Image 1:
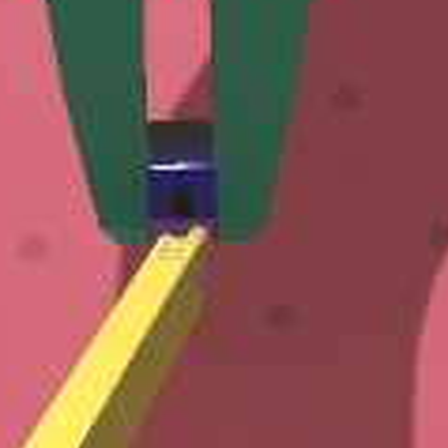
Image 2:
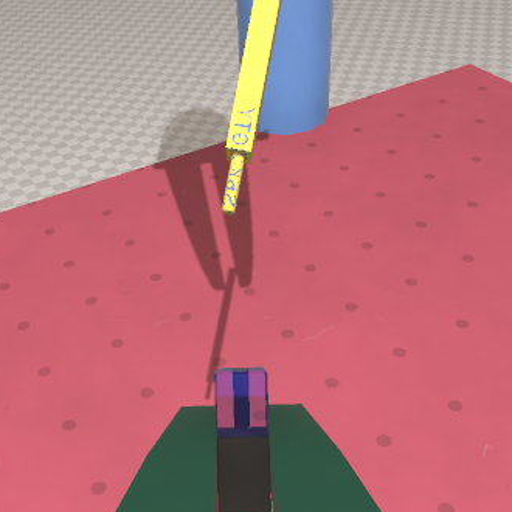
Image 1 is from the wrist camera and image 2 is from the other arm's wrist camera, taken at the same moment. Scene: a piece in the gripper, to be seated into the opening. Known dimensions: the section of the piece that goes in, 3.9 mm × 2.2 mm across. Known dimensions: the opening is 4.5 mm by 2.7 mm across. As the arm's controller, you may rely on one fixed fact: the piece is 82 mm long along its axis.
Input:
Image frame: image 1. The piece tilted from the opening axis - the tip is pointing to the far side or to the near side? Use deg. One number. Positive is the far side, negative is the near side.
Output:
-1

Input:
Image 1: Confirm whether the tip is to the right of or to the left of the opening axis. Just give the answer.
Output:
right

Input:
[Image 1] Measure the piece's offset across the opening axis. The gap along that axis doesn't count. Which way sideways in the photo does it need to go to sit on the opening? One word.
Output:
left

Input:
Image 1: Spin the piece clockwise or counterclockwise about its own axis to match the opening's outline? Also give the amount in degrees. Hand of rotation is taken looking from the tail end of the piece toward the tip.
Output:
Unclear from this view: probably between 19° clockwise and 11° counterclockwise. A closer look or another angle would help.

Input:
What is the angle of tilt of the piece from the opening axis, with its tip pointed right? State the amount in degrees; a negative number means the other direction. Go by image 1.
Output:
+12

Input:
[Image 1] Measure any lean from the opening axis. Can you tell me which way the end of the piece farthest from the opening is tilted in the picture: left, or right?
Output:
Left

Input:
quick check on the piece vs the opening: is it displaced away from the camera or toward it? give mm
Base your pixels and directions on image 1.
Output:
toward the camera, 3.6 mm

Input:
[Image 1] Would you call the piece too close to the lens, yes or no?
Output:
Yes
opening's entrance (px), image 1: (182,205)
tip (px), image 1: (198,243)
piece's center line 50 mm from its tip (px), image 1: (85,436)
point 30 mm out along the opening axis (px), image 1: (187,285)
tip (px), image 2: (228,212)
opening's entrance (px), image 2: (240,369)
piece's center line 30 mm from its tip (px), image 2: (261,38)
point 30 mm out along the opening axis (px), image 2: (235,194)
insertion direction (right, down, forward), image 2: [0.03, 1.00, -0.02]
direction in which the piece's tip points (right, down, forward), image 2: [-0.19, 0.98, -0.03]
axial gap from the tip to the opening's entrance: 26.5 mm
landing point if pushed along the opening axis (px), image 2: (232,371)
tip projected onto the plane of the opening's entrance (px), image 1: (193,177)
